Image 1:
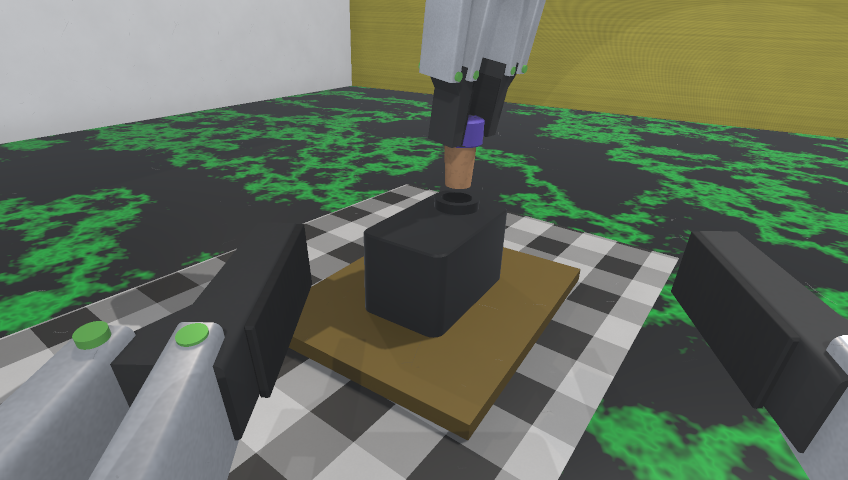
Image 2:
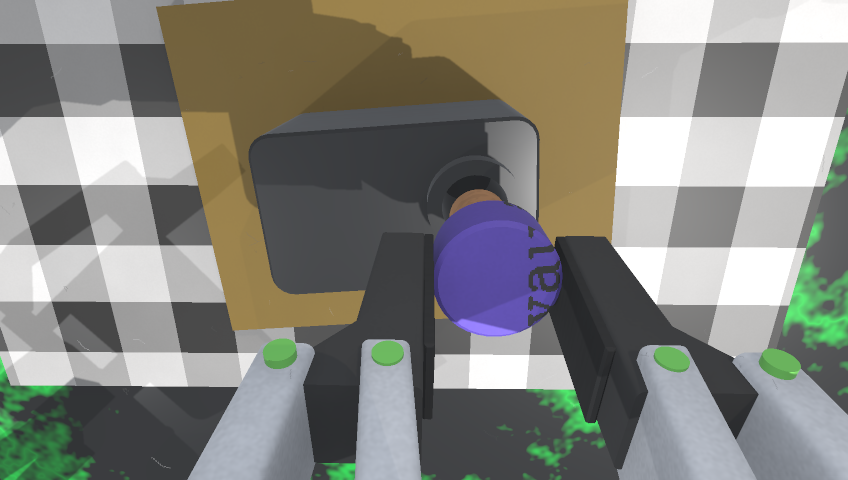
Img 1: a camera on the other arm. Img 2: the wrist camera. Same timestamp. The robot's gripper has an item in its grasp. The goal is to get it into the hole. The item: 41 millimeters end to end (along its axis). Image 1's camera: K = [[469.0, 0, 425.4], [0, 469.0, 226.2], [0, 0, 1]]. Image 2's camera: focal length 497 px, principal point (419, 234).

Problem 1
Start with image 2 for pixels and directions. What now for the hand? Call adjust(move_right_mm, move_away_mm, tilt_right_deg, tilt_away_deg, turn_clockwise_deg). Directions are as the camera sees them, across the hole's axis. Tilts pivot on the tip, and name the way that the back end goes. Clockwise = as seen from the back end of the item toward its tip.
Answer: adjust(0.0, -0.1, 0, 0, 0)
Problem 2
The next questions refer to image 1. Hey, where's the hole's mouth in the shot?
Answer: (457, 197)
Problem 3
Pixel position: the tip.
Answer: (457, 184)
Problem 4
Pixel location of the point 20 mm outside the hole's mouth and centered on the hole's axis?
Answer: (459, 166)
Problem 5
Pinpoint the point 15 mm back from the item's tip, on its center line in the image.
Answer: (459, 161)
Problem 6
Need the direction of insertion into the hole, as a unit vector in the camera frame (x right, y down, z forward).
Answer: [-0.03, 0.92, 0.40]
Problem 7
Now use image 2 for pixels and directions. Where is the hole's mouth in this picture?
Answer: (475, 207)
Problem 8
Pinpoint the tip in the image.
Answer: (477, 216)
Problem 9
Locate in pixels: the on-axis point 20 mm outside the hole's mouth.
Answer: (482, 231)
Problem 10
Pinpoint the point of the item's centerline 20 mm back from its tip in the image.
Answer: (486, 244)
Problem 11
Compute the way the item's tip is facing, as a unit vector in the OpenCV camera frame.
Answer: [0.01, -0.36, 0.93]
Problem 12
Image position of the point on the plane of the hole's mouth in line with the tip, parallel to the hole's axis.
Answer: (475, 207)
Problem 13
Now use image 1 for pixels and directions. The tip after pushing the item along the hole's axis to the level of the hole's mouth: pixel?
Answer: (457, 197)
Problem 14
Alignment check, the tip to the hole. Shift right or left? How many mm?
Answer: 0 mm
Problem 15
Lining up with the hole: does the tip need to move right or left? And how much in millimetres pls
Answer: 0 mm
